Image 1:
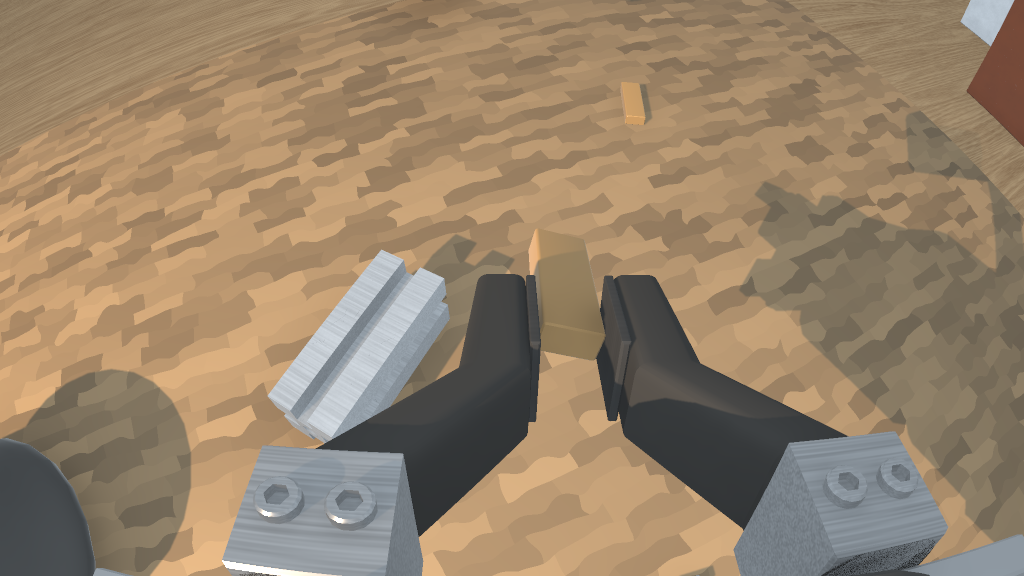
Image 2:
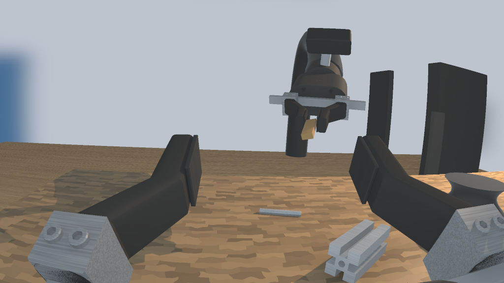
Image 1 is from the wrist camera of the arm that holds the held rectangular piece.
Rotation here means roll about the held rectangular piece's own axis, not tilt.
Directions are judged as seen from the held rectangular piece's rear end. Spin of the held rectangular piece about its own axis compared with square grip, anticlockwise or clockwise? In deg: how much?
14° clockwise
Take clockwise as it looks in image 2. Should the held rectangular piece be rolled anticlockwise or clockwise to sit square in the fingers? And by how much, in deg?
14° clockwise
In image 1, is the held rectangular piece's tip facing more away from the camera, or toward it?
Away
